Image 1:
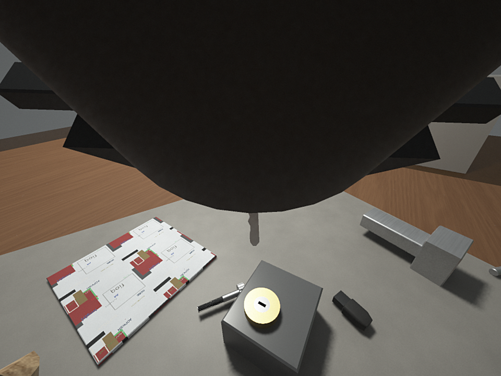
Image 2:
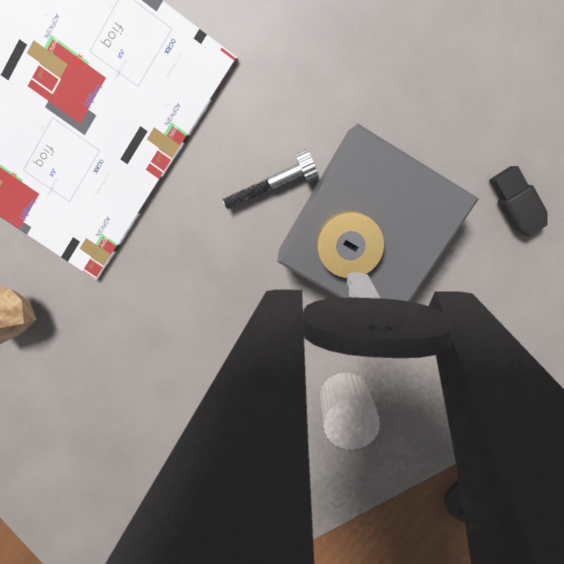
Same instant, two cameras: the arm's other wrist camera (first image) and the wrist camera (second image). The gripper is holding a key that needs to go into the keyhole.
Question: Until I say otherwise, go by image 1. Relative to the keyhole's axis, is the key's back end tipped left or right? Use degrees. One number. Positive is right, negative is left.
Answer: -3
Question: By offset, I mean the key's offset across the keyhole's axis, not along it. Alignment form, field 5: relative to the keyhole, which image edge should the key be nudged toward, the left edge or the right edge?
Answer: Right edge
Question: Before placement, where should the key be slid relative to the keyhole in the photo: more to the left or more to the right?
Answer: It should be slid more to the right.
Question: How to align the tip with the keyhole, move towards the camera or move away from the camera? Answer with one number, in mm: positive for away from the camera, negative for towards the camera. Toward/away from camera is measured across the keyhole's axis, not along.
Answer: -0.7
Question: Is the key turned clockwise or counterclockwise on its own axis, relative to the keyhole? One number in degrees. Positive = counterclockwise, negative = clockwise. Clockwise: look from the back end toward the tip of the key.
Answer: 29
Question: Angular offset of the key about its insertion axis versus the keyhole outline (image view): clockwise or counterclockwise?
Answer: counterclockwise
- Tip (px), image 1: (254, 244)
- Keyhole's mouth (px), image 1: (262, 304)
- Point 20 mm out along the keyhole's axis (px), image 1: (262, 287)
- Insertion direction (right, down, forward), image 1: [0.00, 0.86, 0.51]
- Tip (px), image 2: (355, 276)
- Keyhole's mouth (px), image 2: (350, 245)
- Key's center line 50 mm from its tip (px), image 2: (378, 333)
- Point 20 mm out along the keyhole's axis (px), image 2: (357, 254)
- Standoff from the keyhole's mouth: 60.9 mm
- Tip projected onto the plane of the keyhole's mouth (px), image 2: (335, 243)
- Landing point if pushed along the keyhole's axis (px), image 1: (253, 302)
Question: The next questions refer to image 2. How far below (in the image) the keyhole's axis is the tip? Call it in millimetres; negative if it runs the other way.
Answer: -1.1
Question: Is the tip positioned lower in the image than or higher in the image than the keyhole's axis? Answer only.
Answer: Higher
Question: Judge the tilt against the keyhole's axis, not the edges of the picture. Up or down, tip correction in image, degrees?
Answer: Up 2°
